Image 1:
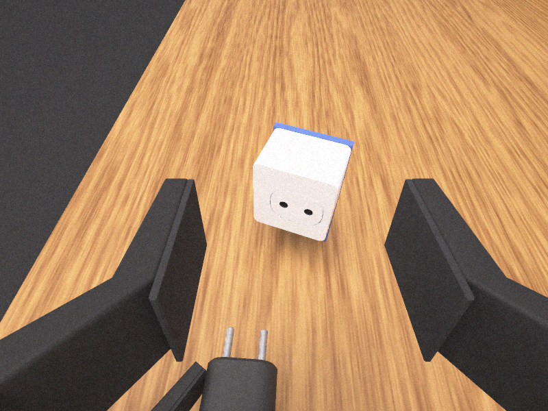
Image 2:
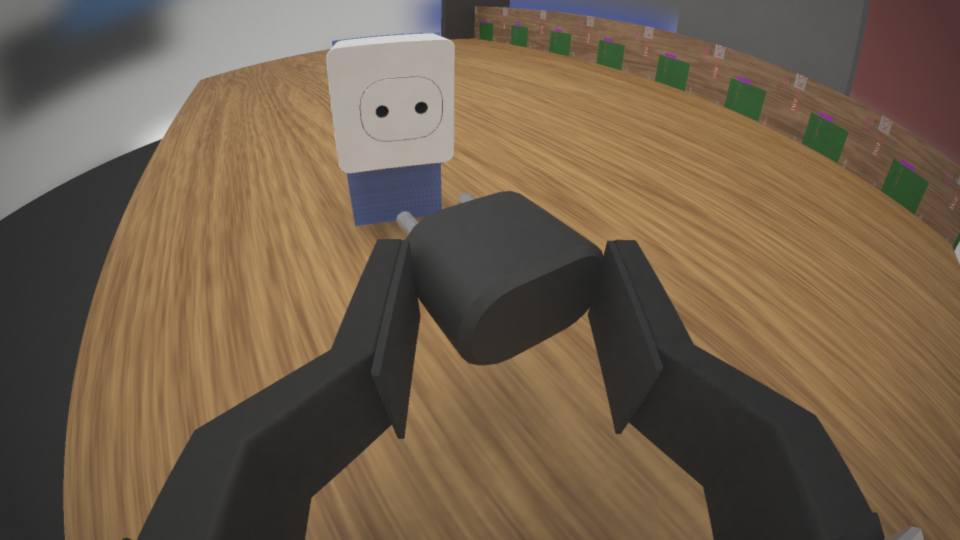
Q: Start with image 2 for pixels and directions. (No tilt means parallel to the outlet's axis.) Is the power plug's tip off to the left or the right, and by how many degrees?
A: The left, 16.0°
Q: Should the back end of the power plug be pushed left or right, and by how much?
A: Left, 16.0°
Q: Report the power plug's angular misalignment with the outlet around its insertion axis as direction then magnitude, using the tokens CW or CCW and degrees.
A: CCW 2.1
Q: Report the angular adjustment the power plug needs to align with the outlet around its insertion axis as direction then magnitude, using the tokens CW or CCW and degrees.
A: CW 2.1
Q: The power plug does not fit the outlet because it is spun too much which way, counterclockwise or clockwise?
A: counterclockwise
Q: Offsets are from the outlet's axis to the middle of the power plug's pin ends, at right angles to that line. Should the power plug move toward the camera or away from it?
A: toward
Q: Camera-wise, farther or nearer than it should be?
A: Farther
